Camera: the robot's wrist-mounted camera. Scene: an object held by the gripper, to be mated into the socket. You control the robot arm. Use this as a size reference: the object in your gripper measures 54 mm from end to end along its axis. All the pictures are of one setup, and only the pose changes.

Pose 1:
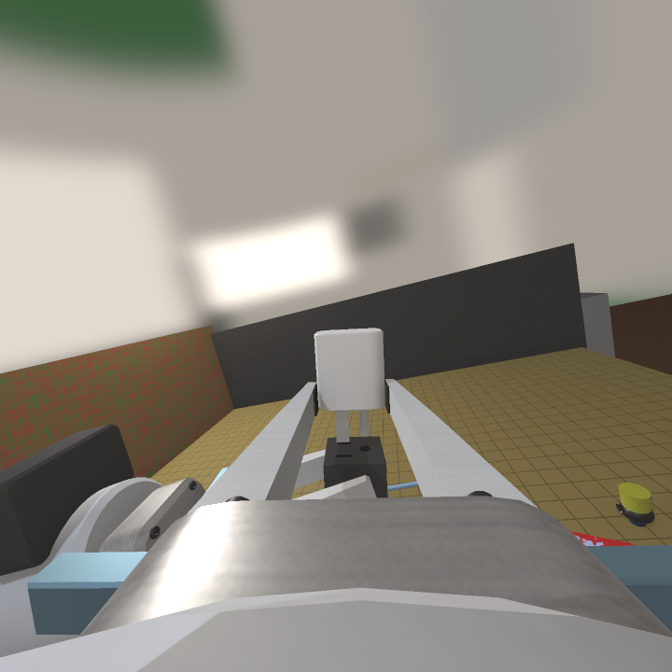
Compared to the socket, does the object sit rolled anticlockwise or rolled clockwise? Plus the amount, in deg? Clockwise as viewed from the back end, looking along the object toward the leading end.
0°

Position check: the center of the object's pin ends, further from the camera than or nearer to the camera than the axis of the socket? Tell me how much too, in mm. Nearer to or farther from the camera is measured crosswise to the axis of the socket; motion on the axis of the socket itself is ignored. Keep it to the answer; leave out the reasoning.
0.0 mm

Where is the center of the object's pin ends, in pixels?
(353, 435)

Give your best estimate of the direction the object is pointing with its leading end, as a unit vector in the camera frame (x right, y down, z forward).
[0.05, 0.99, 0.10]

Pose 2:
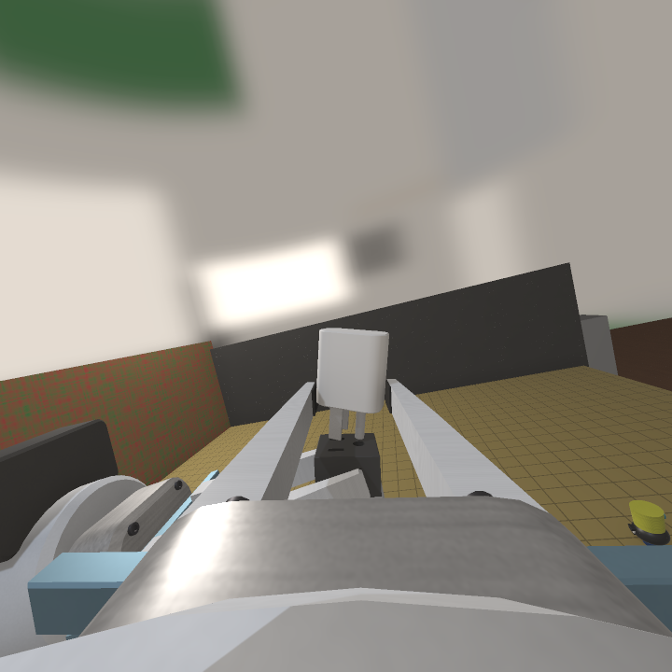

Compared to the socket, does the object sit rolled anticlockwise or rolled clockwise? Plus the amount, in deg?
15° clockwise

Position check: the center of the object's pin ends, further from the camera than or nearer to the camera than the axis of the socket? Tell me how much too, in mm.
4.8 mm further

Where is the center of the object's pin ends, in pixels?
(348, 435)

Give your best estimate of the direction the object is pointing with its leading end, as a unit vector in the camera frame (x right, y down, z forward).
[-0.05, 0.99, 0.10]

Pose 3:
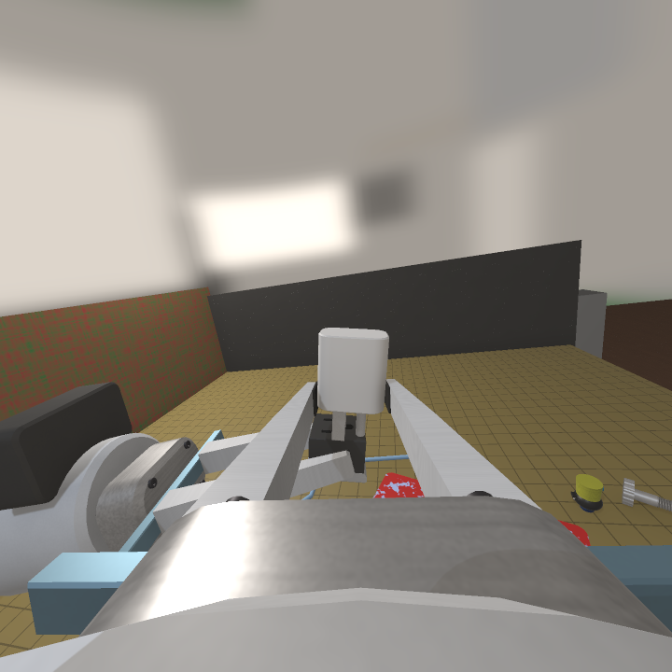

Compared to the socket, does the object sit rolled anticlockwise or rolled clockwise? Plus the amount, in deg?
3° clockwise

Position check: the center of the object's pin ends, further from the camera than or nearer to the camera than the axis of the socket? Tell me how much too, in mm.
10.3 mm nearer

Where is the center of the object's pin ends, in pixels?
(348, 433)

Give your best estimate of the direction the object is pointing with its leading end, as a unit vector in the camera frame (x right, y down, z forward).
[-0.04, 0.98, 0.21]

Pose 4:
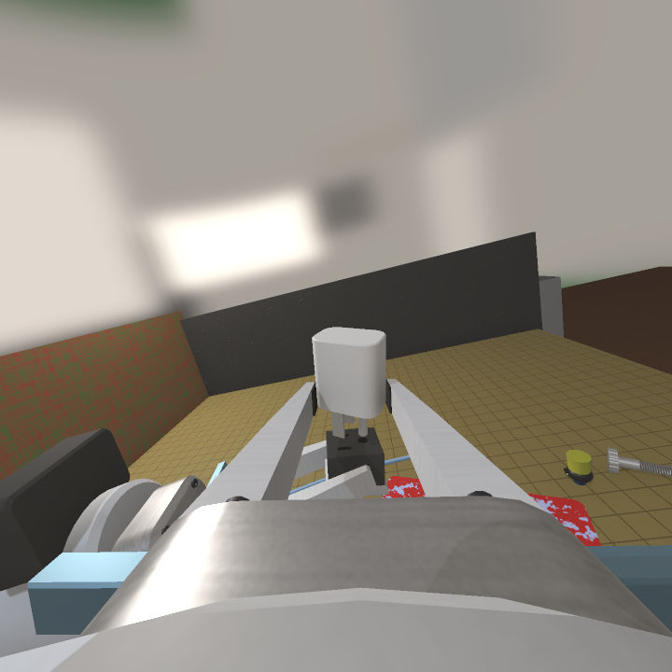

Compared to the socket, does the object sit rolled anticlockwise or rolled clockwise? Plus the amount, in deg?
29° clockwise

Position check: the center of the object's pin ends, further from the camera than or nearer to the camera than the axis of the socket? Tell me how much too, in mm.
6.0 mm nearer

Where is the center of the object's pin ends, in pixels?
(352, 431)

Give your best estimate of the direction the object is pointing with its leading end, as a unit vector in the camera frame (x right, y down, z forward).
[0.05, 0.95, 0.31]

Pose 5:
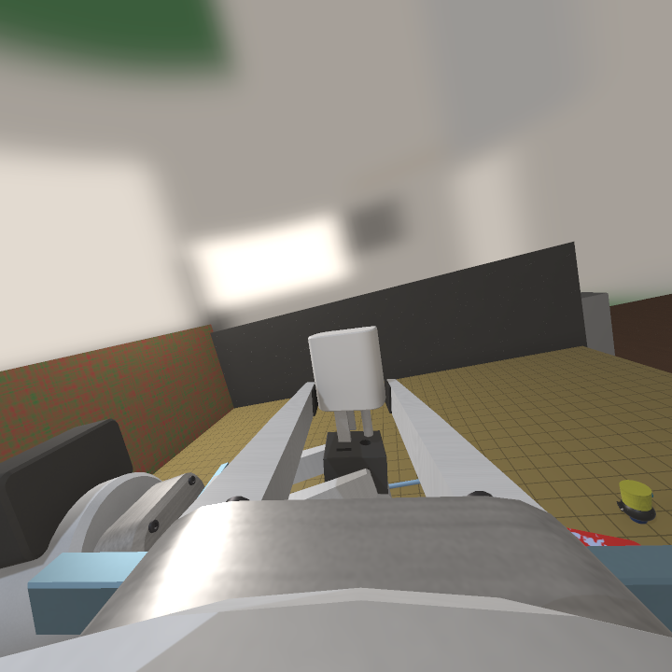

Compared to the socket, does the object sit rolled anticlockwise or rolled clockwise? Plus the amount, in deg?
13° clockwise

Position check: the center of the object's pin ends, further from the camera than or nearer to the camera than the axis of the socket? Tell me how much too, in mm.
0.5 mm further

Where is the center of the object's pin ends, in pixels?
(357, 435)

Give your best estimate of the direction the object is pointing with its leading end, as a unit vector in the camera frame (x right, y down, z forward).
[0.14, 0.98, 0.10]

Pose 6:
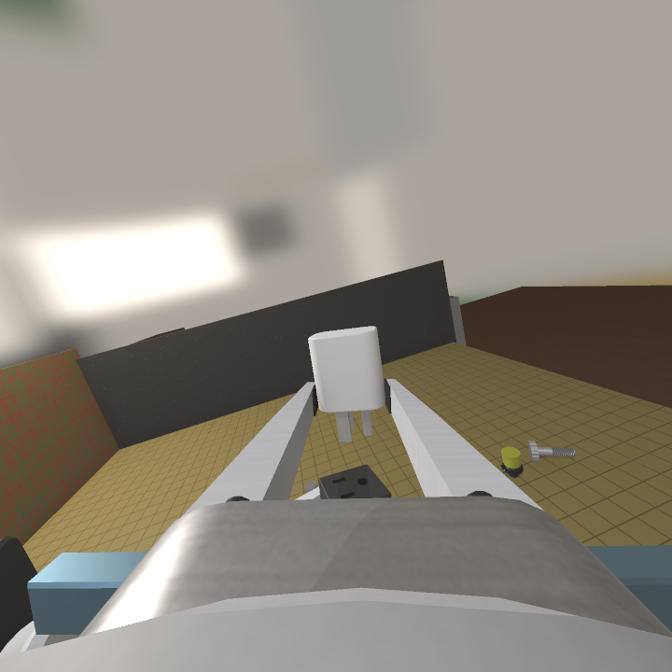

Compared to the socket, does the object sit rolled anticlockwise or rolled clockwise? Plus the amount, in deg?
30° clockwise

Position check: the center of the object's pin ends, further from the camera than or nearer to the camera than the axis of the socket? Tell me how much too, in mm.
2.2 mm further

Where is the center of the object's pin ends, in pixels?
(357, 434)

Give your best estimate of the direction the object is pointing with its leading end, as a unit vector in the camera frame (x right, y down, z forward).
[0.14, 0.98, 0.13]

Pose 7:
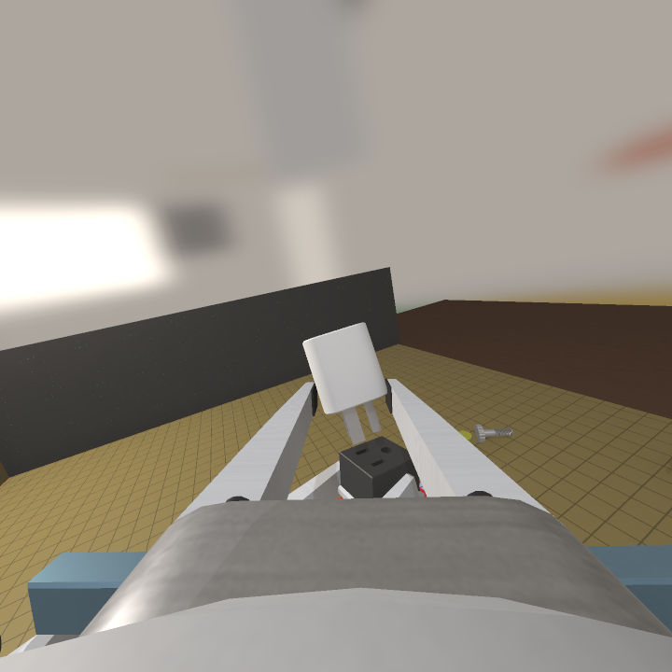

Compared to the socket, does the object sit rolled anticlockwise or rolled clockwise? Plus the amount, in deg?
23° clockwise

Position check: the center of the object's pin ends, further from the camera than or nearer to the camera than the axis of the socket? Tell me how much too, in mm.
1.4 mm nearer

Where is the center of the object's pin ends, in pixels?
(366, 435)

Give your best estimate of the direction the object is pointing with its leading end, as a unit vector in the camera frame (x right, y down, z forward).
[0.31, 0.95, -0.06]

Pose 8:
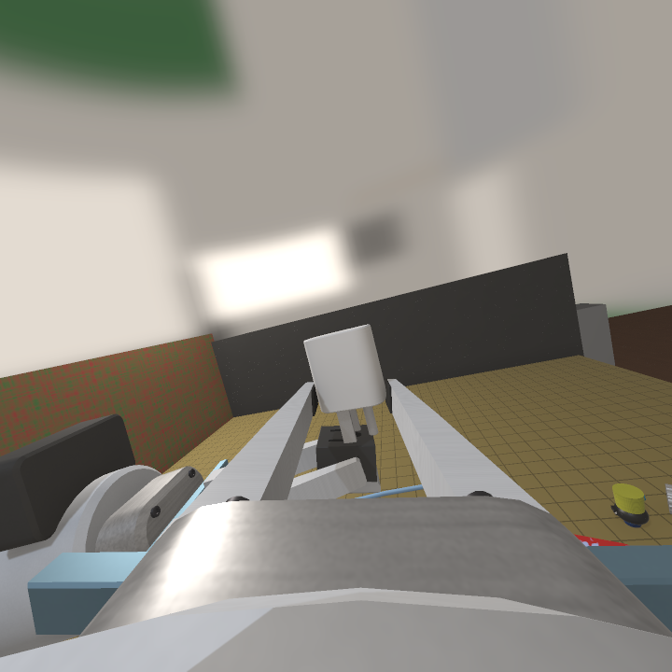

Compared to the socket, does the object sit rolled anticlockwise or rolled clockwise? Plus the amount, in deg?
12° clockwise

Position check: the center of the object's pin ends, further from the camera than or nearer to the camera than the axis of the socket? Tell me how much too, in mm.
9.0 mm nearer

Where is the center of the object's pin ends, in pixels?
(362, 435)

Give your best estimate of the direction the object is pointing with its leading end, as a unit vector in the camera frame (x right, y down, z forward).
[0.24, 0.97, 0.04]
